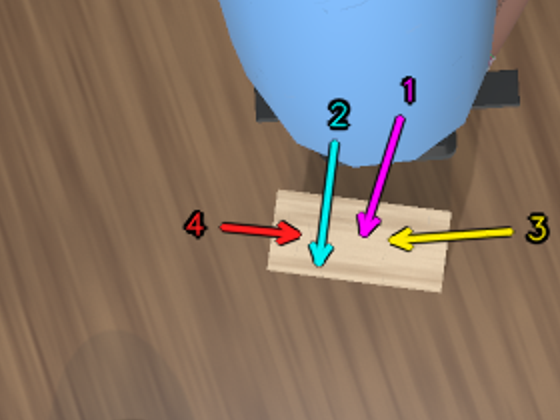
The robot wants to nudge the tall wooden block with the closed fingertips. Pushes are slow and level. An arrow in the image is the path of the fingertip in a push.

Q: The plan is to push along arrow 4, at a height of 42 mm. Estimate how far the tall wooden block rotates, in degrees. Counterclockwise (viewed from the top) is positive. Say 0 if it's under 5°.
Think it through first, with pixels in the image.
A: The push goes from [223, 227] to [296, 234].
In the image, it goes mostly right.
The center of mass is at [365, 241].
The push's line passes through the center of mass.
Pushing right, through the center of mass, slides it with almost no turn.
Answer: 0
